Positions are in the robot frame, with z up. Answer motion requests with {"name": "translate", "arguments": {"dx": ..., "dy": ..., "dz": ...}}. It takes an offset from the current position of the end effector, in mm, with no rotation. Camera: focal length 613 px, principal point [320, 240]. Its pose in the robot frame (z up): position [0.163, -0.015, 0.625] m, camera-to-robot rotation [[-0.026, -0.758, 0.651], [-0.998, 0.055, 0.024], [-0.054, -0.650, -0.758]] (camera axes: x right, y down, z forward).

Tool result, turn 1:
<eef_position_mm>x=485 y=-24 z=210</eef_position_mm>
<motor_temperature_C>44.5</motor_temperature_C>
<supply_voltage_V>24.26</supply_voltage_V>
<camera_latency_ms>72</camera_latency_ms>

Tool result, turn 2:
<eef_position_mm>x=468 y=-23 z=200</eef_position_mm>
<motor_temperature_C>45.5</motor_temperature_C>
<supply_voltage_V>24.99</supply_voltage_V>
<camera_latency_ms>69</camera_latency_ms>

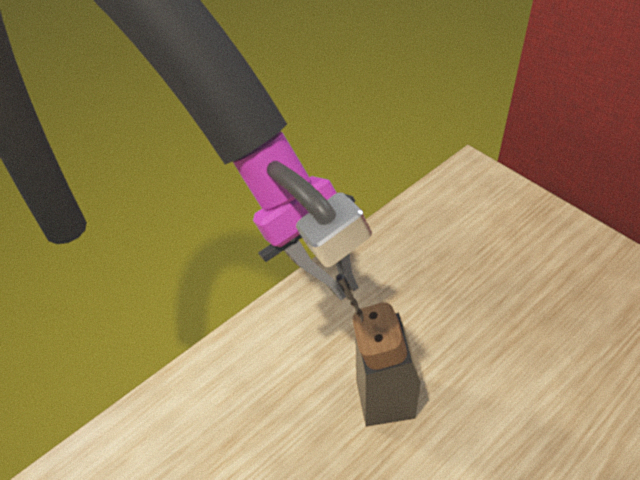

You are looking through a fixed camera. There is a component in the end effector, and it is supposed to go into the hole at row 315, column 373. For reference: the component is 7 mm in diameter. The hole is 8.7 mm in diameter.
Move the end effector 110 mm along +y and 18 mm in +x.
{"name": "translate", "arguments": {"dx": 18, "dy": 110, "dz": 0}}

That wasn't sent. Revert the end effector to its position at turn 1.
{"name": "translate", "arguments": {"dx": 17, "dy": -1, "dz": 10}}

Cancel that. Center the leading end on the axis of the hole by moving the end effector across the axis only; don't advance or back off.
{"name": "translate", "arguments": {"dx": 7, "dy": -9, "dz": 2}}

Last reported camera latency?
69 ms
